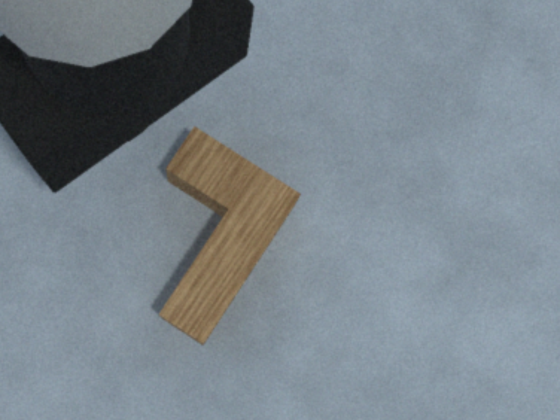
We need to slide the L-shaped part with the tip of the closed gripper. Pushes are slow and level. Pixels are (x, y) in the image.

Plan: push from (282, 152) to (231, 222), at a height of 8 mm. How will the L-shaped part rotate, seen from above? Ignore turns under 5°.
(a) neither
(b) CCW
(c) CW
a
